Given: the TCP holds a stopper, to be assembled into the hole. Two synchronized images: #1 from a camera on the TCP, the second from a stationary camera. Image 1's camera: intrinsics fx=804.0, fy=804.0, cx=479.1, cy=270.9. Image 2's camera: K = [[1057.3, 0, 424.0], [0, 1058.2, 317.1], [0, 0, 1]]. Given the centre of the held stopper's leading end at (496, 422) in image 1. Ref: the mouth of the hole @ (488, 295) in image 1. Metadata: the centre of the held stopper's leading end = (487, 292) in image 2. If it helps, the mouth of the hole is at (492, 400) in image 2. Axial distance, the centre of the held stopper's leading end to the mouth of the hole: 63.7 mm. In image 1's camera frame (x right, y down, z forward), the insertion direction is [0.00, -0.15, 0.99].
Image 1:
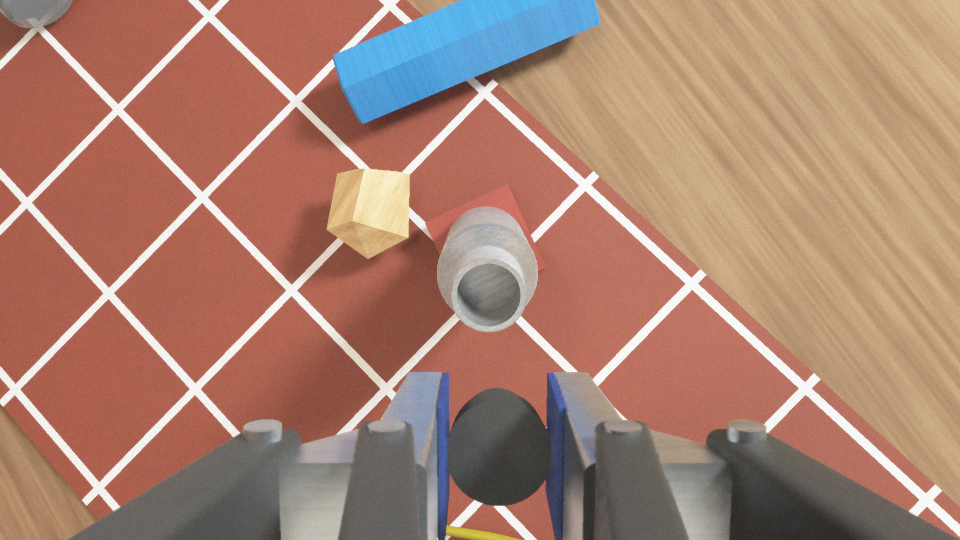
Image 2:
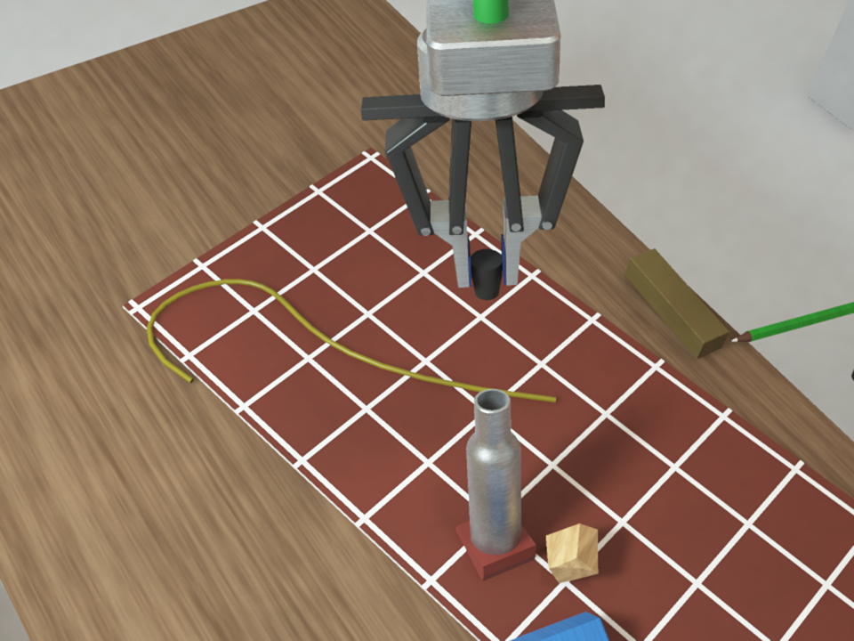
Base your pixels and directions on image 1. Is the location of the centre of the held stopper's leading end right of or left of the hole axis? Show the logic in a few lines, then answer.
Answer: Leading end at (496, 422), hole at (488, 295)
Gap along the axis ≈ 63.7 mm
Pushed straight in, it lands at (491, 340)
Its miss has a component of 2.8 px right
Scale that way ≈ 3.83 px/mm
Offset = 2.8 / 3.83 = 0.7 mm
Answer: right
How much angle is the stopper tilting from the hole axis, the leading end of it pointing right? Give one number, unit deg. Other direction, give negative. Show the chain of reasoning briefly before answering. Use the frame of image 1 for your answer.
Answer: Leading end at (496, 422)
20 mm back along its center line: (498, 449)
If it were straight, that would be at (499, 464)
The difference has a component of 0.4 px left
At about 6.29 px/mm, that's 0.4 / 6.29 = 0.1 mm
Its rear end leans asin(0.1 / 20) = 0° that way
Answer: 0
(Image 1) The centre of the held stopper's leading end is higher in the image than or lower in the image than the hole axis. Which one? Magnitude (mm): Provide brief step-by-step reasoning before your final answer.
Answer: Leading end at (496, 422), hole at (488, 295)
Gap along the axis ≈ 63.7 mm
Pushed straight in, it lands at (491, 340)
Its miss has a component of 45.2 px down in the image
Scale that way ≈ 3.76 px/mm
Offset = 45.2 / 3.76 = 12.0 mm
Answer: 12.0 mm lower
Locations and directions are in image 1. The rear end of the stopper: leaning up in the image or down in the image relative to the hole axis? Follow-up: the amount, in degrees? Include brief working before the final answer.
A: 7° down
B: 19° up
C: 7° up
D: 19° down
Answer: Leading end at (496, 422)
20 mm back along its center line: (498, 449)
If it were straight, that would be at (499, 464)
The difference has a component of 14.8 px up in the image
At about 6.0 px/mm, that's 14.8 / 6.0 = 2.5 mm
Its rear end leans asin(2.5 / 20) = 7° that way, so its leading end points down in the image
Answer: C
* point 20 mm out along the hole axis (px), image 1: (489, 310)
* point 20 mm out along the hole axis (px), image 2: (491, 371)
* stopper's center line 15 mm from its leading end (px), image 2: (486, 270)
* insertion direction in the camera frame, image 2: [0.06, 0.81, 0.59]
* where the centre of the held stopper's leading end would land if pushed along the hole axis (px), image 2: (489, 386)
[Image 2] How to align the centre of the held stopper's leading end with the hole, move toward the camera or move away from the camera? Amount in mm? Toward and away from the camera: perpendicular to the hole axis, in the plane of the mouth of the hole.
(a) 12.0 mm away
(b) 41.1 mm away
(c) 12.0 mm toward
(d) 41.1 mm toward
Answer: c
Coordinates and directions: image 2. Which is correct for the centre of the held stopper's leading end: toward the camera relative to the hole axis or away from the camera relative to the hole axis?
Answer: away
